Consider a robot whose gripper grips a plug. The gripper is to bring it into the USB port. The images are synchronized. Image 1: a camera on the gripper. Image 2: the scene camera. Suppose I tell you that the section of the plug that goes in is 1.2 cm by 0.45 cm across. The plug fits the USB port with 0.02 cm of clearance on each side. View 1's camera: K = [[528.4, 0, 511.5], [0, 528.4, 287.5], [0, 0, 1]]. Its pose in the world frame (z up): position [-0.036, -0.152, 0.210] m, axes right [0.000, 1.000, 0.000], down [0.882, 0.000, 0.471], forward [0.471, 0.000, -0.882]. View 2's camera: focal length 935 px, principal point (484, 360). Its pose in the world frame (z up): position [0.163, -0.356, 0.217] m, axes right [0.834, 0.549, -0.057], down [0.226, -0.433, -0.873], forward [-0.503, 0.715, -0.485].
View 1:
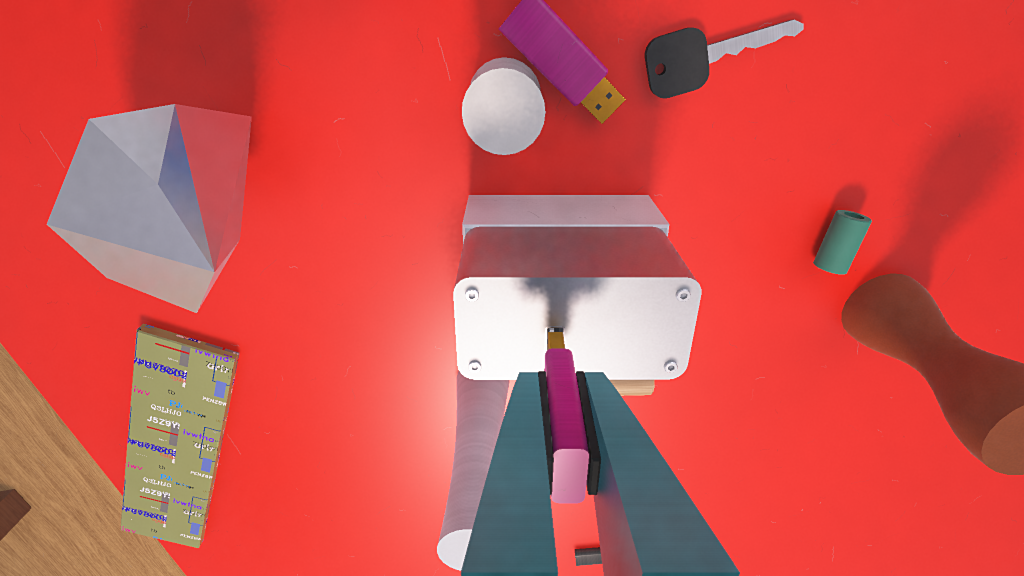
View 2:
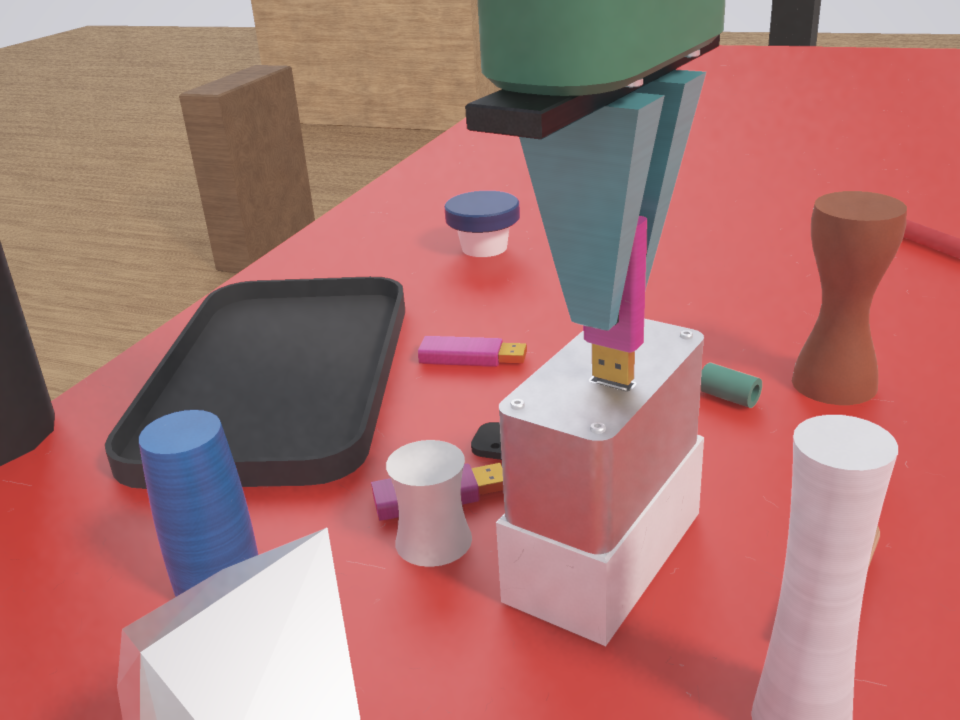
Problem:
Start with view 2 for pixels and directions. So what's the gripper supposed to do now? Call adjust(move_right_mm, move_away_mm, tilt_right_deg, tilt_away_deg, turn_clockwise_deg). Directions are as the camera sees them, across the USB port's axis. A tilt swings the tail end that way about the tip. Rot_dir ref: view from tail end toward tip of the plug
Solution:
adjust(-0.2, 0.1, 0, 0, 0)
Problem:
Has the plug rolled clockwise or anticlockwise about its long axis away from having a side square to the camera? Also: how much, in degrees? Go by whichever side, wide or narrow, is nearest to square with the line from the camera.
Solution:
Clockwise, 26°
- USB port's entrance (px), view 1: (554, 344)
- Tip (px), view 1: (554, 348)
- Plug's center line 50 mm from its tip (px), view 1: (569, 476)
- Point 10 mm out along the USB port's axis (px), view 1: (556, 364)
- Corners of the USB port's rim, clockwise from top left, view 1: (547, 327), (563, 327), (561, 361), (545, 361)
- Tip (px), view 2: (612, 377)
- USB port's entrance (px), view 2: (612, 382)
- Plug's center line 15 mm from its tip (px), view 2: (613, 332)
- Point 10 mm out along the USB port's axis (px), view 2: (612, 352)
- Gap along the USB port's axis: 0.16 cm
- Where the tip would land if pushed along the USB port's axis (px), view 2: (612, 382)
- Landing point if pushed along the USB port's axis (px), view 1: (554, 345)
